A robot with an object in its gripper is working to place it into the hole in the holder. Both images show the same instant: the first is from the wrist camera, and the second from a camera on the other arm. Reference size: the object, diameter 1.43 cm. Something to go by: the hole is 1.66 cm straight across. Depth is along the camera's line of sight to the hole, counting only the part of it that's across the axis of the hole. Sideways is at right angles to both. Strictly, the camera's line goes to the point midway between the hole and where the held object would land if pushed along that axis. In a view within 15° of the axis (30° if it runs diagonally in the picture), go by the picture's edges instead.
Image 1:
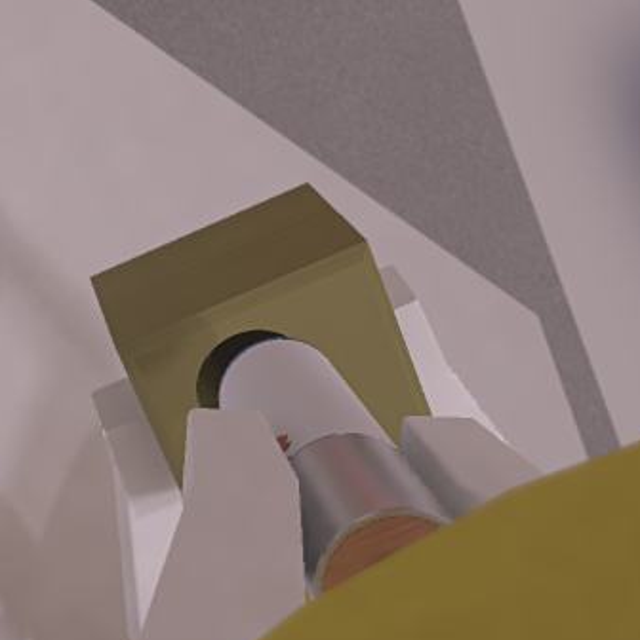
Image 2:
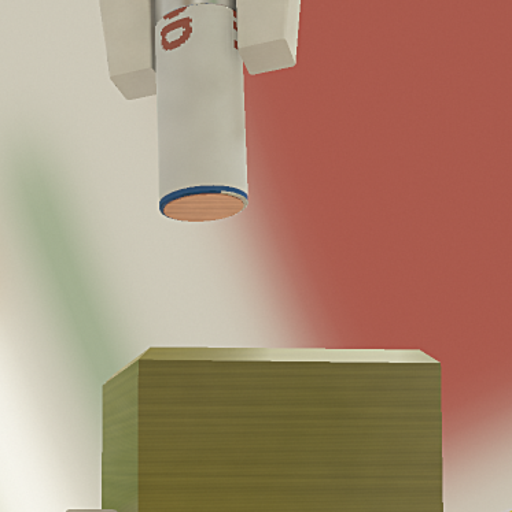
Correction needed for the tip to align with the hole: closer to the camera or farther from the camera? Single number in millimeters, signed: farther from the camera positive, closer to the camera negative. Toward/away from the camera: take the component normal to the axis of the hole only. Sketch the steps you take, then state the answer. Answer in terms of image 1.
Image 1: tip at (277, 392), hole at (254, 384)
Image 2: tip at (203, 208), hole at (217, 367)
Let g be the gap along the axis, d the offset away from image 1's camera, and s the offset to the right in image 1
s ≈ 2.0 mm
In image 1 it looks 2.2 mm out along the axis: 0.45 g + 0.89 d - 0.01 s = 2.2
In image 2 it looks 26.1 mm out along the axis: 0.99 g + 0.1 d - 0.04 s = 26.1
Solving: g = 27.6 mm, d = -11.5 mm
Final answer: +11.5
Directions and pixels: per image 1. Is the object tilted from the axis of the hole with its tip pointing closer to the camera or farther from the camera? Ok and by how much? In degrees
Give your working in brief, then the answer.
Tip at (277, 392)
30 mm back along its center line: (339, 492)
If it were straight, that would be at (351, 513)
The difference has a component of 23.2 px closer to the camera
At about 8.7 px/mm, that's 23.2 / 8.7 = 2.7 mm
Its rear end leans asin(2.7 / 30) = 5° that way, so its tip points farther from the camera
Final answer: 5 degrees farther
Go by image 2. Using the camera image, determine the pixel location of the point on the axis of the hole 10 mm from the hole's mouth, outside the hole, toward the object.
(217, 301)
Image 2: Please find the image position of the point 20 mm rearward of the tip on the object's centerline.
(199, 94)
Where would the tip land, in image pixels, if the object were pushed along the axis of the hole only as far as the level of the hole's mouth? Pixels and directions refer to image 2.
(203, 374)
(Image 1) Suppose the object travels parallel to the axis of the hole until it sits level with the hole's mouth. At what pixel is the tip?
(228, 313)
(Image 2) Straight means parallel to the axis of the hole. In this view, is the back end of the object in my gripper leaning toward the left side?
Yes
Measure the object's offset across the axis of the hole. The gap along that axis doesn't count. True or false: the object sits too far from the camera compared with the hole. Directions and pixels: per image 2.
True
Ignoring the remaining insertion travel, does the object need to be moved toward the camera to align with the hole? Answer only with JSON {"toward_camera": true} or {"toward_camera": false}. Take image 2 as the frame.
{"toward_camera": true}
